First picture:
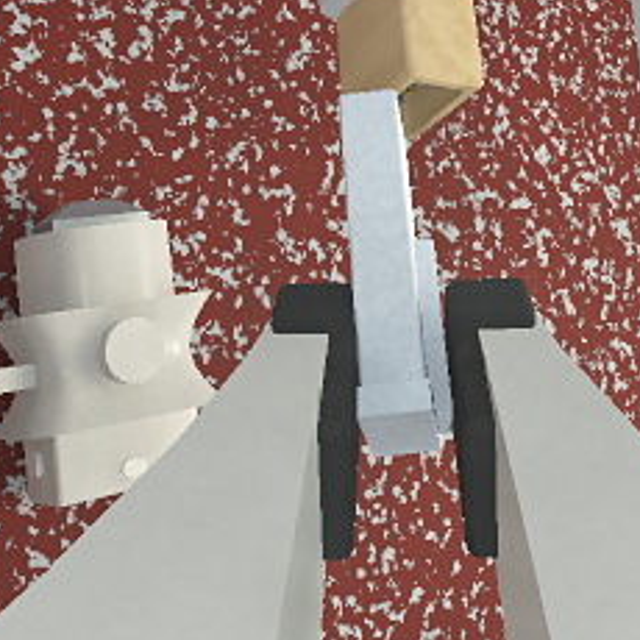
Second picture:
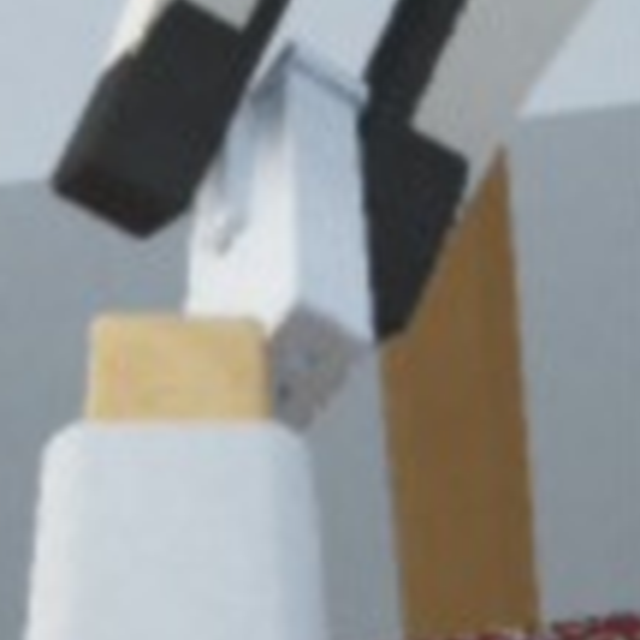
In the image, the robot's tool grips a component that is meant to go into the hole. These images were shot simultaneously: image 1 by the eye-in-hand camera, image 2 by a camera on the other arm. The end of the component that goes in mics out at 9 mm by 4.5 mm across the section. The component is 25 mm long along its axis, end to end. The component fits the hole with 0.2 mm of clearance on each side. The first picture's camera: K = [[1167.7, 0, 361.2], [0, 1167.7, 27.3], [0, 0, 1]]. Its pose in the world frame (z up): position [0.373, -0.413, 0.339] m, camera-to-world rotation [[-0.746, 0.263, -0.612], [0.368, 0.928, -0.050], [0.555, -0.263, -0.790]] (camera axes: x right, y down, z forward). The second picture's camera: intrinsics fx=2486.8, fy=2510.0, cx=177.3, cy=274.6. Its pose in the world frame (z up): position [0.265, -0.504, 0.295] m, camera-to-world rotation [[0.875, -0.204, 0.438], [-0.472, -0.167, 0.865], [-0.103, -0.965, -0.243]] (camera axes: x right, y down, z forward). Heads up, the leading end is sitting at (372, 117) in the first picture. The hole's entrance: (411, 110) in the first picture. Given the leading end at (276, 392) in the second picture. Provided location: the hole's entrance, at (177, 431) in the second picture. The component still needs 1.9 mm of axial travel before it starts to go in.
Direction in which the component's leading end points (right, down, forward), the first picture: [-0.07, -0.82, 0.56]
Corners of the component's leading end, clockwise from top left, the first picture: (337, 93), (394, 86), (405, 140), (351, 147)
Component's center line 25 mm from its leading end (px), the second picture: (272, 136)
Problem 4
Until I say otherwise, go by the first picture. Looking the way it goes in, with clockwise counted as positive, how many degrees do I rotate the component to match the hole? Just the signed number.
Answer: +34.1
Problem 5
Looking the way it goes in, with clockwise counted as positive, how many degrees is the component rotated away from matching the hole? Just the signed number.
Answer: -34.1
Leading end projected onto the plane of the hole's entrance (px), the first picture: (371, 97)
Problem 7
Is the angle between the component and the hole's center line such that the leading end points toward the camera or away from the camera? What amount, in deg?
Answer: Away, 4.4°
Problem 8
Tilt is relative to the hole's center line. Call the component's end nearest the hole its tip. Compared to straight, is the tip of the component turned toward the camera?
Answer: No
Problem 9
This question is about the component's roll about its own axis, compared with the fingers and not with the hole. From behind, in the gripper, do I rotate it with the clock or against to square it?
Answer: with
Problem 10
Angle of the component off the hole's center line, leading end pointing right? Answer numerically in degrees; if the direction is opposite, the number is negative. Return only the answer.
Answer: -0.9
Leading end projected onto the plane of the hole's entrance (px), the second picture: (278, 413)
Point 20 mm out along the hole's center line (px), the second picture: (177, 238)
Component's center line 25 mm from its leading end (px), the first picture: (401, 433)
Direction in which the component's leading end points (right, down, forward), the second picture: [-0.03, 0.50, -0.87]
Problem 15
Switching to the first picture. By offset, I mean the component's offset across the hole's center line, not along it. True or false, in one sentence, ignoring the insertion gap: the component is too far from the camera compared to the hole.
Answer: False, it is not too far from the camera.
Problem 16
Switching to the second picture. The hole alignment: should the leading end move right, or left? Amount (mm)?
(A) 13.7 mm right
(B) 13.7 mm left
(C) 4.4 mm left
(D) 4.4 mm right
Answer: C
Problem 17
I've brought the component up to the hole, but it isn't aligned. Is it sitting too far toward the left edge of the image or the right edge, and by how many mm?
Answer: The right edge, 4.4 mm
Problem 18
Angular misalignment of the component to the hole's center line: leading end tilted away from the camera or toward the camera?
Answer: Away
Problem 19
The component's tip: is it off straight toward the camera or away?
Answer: Away, by 4.2°.
